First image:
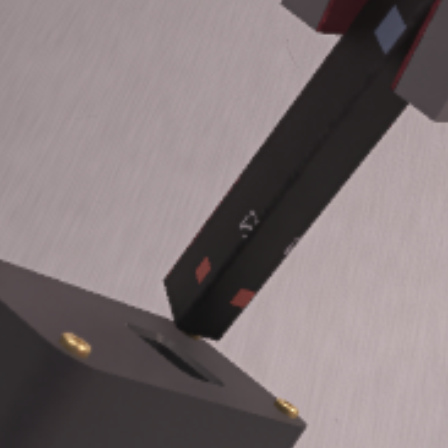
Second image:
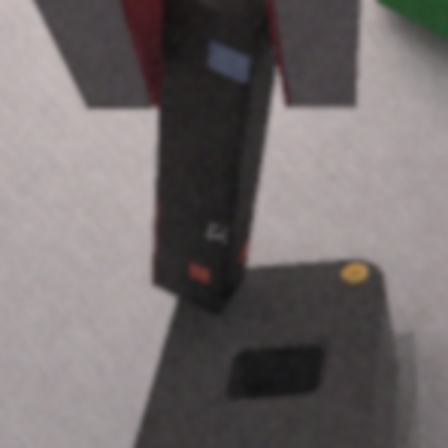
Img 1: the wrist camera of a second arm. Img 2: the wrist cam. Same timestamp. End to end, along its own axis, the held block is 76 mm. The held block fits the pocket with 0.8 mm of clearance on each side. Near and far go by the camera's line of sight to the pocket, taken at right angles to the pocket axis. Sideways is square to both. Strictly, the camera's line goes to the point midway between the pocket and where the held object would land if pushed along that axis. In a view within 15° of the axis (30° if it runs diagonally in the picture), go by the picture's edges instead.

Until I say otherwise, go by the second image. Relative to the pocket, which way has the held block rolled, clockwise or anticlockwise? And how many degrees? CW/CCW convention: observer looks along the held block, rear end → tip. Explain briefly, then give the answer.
Across its tip, its midline runs from (163, 262) to (233, 296)
Matched to the pocket, that would run from (157, 274) to (238, 284)
So it's rolled about 21° clockwise
Answer: Clockwise, 21 deg

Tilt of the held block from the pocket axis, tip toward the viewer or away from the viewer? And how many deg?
Away, 22 deg

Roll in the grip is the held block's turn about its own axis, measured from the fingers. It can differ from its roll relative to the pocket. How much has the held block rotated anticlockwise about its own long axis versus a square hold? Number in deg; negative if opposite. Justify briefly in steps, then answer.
Across its tip, its midline runs from (163, 262) to (233, 296)
Square in the fingers, that would run from (157, 275) to (238, 282)
So it's rolled about 23° clockwise
Answer: -23

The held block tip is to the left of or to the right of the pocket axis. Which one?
Left

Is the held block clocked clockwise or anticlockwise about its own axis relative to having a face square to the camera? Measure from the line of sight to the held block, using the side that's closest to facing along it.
Clockwise

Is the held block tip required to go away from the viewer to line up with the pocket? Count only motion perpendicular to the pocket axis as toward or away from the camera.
No

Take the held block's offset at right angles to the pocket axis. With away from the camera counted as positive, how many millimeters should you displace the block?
-22.9 mm

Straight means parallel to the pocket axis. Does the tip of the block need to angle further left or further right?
Further right

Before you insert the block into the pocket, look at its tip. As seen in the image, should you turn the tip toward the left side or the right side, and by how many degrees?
The right side, 11 degrees

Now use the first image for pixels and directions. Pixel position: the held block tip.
(191, 309)

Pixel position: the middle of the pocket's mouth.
(175, 354)

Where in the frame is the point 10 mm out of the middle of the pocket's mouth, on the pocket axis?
(206, 306)

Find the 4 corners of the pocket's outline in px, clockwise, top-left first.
(127, 324), (165, 337), (223, 384), (186, 373)

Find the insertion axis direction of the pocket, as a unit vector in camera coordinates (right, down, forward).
[-0.52, 0.81, 0.28]

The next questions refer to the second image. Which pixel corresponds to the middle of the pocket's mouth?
(274, 366)

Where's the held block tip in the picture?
(198, 279)

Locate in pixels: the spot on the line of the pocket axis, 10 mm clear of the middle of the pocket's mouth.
(263, 323)

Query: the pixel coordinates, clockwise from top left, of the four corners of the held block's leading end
(178, 241), (248, 274), (219, 318), (147, 284)

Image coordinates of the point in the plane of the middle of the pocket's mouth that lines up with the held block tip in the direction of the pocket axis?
(203, 297)

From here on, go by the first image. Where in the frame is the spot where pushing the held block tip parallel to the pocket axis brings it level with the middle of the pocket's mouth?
(178, 329)

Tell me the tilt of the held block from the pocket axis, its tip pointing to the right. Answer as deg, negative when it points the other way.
-5

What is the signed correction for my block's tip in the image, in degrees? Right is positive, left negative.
5°
